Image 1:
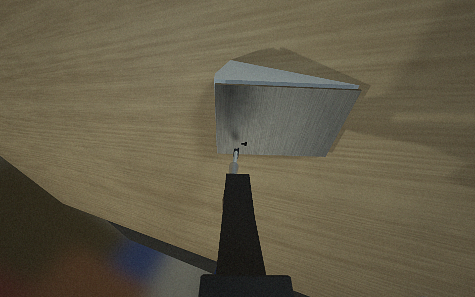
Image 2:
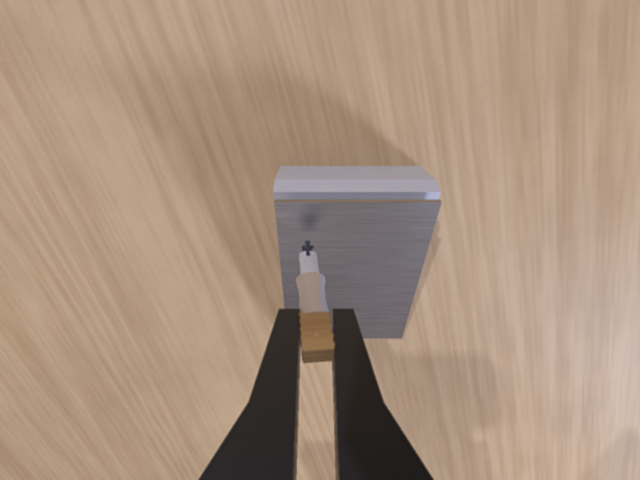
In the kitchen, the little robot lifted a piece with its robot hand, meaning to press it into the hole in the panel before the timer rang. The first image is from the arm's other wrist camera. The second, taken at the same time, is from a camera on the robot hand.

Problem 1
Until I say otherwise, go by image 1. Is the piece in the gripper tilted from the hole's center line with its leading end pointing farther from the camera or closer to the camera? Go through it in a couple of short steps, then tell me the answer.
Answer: Leading end at x=236, y=149
20 mm back along its center line: x=233, y=167
If it were straight, that would be at x=236, y=169
The difference has a component of 1.6 px closer to the camera
At about 0.89 px/mm, that's 1.6 / 0.89 = 1.8 mm
Its back end leans asin(1.8 / 20) = 5° that way, so its leading end points farther from the camera
Answer: Farther
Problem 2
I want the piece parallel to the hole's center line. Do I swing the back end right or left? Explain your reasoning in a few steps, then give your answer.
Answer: Leading end at x=236, y=149
20 mm back along its center line: x=233, y=167
If it were straight, that would be at x=236, y=169
The difference has a component of 2.9 px left
At about 1.4 px/mm, that's 2.9 / 1.4 = 2.1 mm
Its back end leans asin(2.1 / 20) = 6° that way, so its leading end points right
Answer: Right
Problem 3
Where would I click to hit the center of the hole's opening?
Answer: x=244, y=143
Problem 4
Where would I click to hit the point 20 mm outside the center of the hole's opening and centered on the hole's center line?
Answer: x=244, y=162
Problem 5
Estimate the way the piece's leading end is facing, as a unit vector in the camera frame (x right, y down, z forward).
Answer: [0.10, -0.63, 0.77]
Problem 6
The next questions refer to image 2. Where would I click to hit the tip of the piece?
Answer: x=306, y=245
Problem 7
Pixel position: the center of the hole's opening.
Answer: x=307, y=244
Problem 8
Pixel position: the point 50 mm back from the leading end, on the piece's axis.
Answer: x=317, y=351
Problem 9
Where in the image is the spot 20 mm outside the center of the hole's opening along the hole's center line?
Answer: x=307, y=281
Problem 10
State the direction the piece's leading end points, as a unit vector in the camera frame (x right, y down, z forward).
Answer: [-0.08, -0.62, 0.78]
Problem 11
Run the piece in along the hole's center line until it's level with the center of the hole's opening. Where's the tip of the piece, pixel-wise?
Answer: x=307, y=234
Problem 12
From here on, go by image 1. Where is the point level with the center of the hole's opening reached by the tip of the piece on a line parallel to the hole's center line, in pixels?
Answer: x=236, y=143
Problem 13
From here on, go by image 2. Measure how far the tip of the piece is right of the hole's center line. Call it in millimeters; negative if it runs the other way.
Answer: -0.4
